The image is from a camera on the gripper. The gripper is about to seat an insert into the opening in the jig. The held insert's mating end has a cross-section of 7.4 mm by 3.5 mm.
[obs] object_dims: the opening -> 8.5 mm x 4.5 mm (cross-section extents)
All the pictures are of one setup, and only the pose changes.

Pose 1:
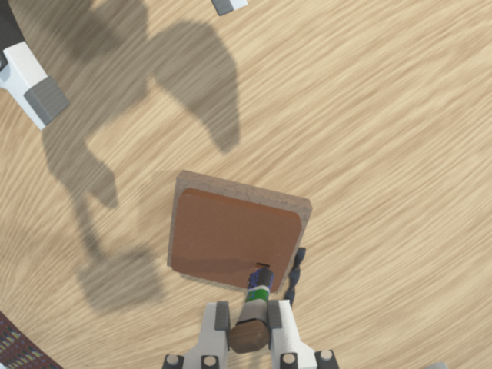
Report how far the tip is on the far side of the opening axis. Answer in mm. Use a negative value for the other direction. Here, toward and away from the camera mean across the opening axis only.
-1
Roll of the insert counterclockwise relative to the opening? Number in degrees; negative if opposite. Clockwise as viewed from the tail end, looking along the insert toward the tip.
42
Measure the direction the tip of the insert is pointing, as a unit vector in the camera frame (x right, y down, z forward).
[0.18, -0.34, 0.92]

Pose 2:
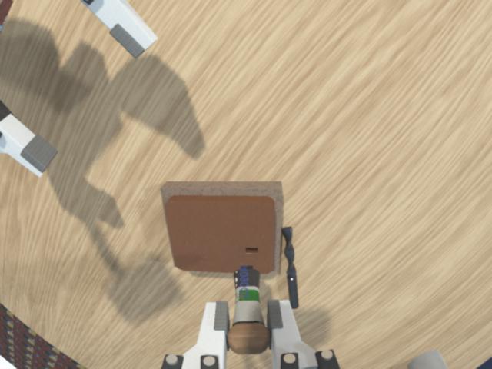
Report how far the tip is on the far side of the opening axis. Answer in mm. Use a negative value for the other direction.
-5
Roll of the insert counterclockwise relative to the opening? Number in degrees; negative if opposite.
0
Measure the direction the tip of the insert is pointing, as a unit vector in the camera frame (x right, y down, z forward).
[-0.01, -0.39, 0.92]

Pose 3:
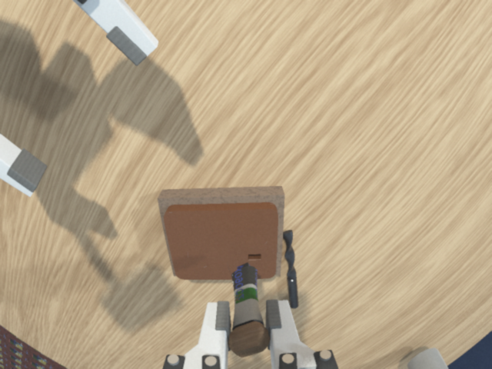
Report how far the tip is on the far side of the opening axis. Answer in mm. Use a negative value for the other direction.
-10
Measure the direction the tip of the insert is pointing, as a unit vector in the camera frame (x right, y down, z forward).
[-0.04, -0.42, 0.91]

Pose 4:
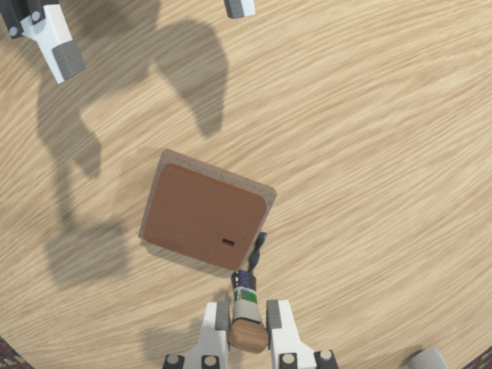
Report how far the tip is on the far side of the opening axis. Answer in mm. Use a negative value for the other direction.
5
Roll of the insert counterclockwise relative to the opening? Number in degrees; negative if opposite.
-3
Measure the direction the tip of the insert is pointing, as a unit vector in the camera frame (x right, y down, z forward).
[-0.05, -0.29, 0.95]

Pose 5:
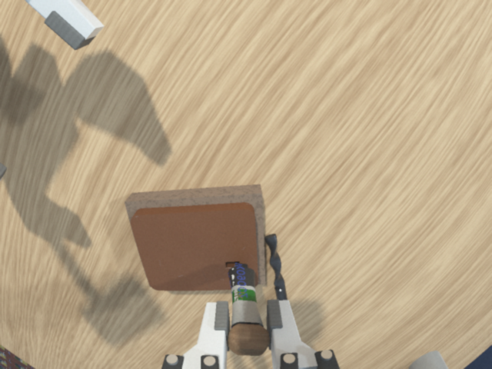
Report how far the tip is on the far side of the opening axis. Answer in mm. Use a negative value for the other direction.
-1
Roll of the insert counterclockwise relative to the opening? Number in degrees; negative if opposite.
-16
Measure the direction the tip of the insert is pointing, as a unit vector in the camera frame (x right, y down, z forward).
[-0.08, -0.44, 0.89]

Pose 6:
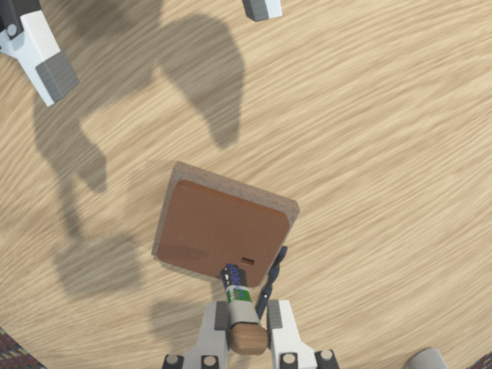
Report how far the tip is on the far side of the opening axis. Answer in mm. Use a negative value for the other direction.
-6
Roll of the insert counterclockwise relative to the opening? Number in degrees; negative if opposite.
-1
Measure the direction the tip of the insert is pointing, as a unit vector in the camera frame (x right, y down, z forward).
[-0.19, -0.43, 0.88]

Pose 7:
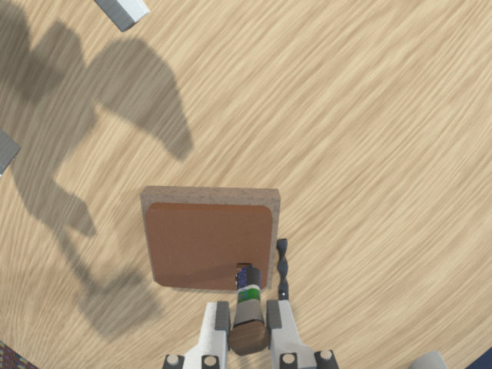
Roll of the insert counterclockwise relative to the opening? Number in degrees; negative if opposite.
27
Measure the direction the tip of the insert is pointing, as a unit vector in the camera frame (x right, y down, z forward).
[0.01, -0.38, 0.92]

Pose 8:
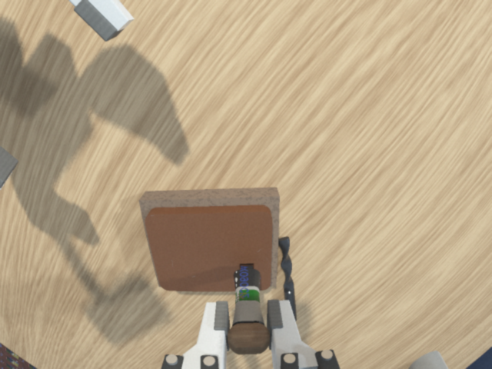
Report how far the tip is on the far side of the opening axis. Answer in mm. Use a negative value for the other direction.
0
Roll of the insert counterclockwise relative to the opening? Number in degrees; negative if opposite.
0
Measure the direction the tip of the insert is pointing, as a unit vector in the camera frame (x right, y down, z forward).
[-0.01, -0.39, 0.92]
